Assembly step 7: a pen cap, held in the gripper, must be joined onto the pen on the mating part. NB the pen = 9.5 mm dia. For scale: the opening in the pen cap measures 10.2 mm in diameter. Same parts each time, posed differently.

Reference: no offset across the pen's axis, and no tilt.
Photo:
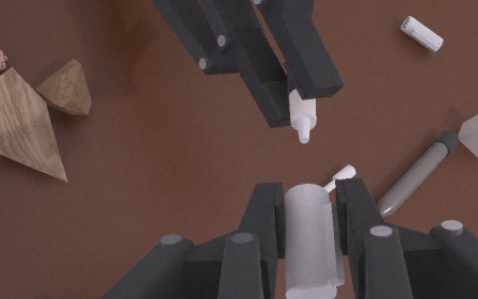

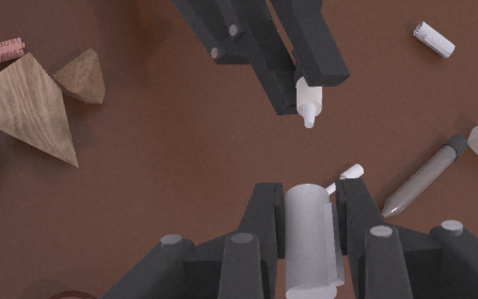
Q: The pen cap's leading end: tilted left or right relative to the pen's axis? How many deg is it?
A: Left, 3°

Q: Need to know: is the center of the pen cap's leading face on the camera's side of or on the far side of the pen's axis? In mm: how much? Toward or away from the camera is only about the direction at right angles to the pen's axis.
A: Far side, 1.7 mm

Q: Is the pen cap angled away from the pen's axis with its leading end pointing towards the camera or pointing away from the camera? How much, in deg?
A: Towards, 2°

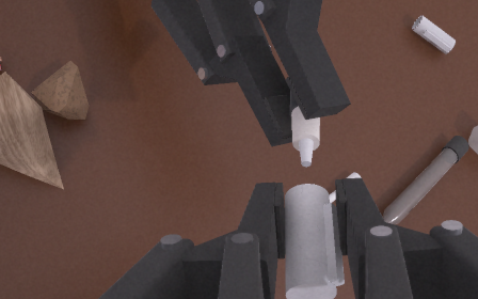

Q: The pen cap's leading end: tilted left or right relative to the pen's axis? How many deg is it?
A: Left, 2°

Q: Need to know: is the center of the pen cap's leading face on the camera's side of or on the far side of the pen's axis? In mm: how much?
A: Far side, 1.5 mm

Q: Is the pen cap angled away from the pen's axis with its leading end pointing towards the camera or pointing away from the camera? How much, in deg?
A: Away, 2°

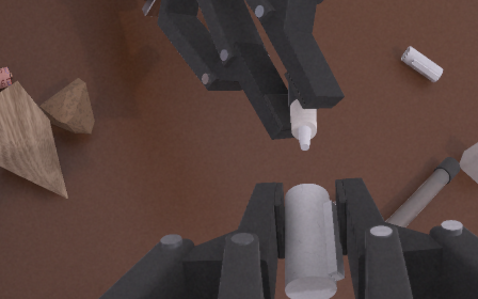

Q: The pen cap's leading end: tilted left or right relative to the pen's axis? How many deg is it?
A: 0°

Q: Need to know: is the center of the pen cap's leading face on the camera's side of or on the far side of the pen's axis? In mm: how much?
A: Far side, 0.3 mm

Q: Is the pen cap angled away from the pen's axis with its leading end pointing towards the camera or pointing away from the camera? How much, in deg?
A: 0°

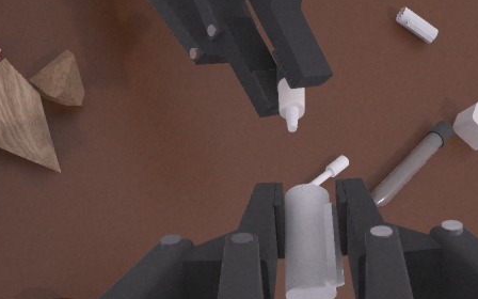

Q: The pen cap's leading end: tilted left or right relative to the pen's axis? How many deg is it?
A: 0°

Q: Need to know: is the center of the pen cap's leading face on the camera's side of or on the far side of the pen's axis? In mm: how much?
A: Far side, 2.2 mm

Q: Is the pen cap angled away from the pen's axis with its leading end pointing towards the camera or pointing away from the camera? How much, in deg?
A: 0°

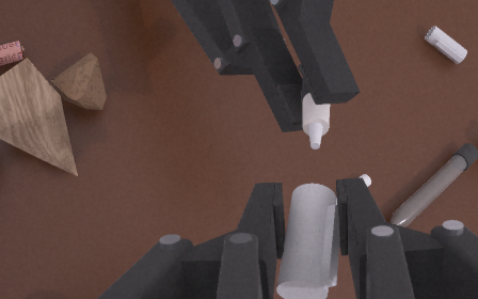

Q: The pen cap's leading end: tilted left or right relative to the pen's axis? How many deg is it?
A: Right, 4°

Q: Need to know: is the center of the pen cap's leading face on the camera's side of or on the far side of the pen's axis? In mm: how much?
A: Far side, 2.5 mm

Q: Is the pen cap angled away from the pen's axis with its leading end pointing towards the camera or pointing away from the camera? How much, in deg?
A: Away, 1°

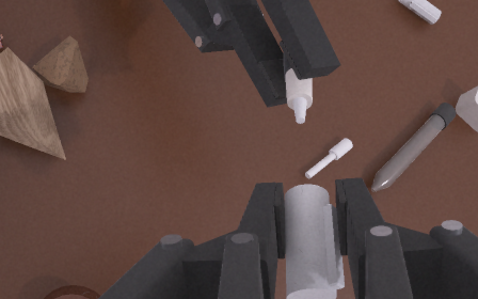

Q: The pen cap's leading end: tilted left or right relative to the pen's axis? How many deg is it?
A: 0°

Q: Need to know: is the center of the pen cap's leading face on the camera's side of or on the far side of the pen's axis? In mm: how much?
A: Far side, 1.8 mm

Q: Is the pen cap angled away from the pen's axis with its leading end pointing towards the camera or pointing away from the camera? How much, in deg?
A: 0°

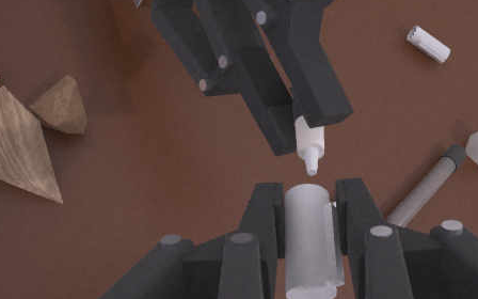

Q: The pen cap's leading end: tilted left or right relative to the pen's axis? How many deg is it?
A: 0°

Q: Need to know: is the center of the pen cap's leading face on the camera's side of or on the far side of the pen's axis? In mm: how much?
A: Far side, 0.1 mm

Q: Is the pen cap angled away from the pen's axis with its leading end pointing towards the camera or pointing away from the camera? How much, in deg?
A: 0°
